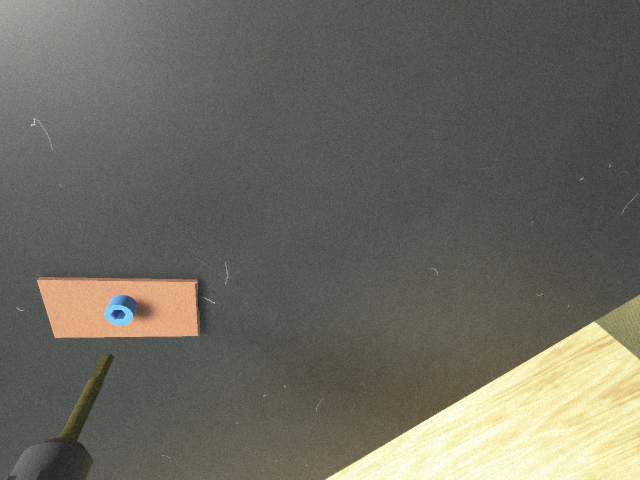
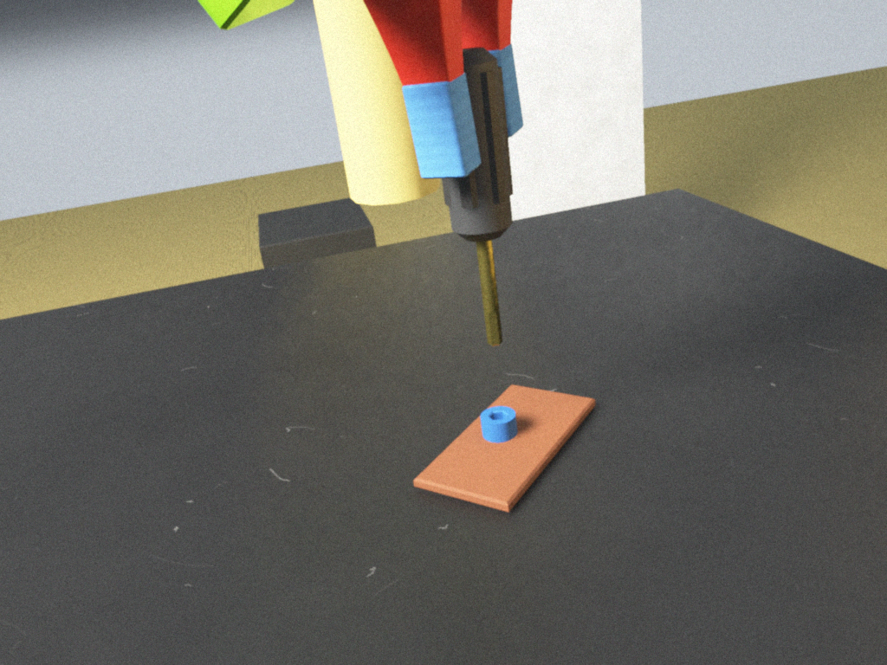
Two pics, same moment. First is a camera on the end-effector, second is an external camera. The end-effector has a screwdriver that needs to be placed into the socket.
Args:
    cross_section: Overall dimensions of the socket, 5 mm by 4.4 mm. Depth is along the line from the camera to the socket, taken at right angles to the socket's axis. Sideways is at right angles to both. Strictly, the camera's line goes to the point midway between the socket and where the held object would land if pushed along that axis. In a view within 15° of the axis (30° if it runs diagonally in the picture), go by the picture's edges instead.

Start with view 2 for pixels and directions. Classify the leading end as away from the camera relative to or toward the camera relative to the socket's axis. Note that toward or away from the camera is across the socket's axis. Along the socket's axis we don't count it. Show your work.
View 2: leading end at (495, 343), socket at (497, 415)
View 1: leading end at (108, 356), socket at (118, 315)
Let g be the gap along the axis, d the offset away from view 2's camera, and s the offset to the right in view 2
s ≈ 1.5 mm
In view 2 it looks 20.1 mm out along the axis: 0.87 g + 0.5 d = 20.1
In view 1 it looks 13.5 mm out along the axis: 0.7 g - 0.61 d + 0.38 s = 13.5
Solving: g = 21.3 mm, d = 3.2 mm
=> away

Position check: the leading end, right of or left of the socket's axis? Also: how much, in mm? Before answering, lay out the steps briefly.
Leading end at (495, 343), socket at (497, 415)
Gap along the axis ≈ 21.3 mm
Pushed straight in, it lands at (502, 409)
Its miss has a component of 5.3 px right
Scale that way ≈ 3.45 px/mm
Offset = 5.3 / 3.45 = 1.5 mm
=> right, 1.5 mm

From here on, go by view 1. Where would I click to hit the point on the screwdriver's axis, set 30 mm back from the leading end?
(65, 444)

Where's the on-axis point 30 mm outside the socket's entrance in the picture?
(85, 379)

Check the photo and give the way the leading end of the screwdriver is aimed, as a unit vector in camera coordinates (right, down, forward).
[-0.14, -0.49, 0.86]

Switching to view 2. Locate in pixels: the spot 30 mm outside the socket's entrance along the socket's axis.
(487, 319)

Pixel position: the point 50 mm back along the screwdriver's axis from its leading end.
(475, 165)

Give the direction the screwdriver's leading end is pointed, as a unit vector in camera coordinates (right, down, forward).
[0.13, 0.90, 0.41]

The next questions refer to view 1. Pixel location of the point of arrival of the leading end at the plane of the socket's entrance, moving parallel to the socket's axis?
(128, 314)
